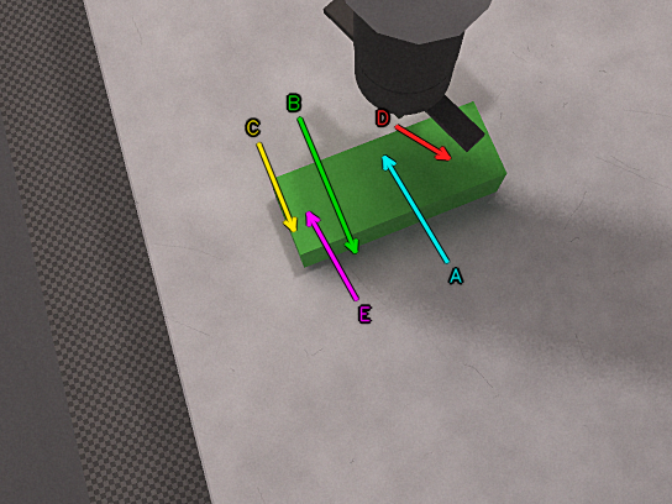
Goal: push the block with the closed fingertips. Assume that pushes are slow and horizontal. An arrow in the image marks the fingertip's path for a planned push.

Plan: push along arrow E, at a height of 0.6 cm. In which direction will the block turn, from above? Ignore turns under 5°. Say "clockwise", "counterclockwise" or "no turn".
clockwise
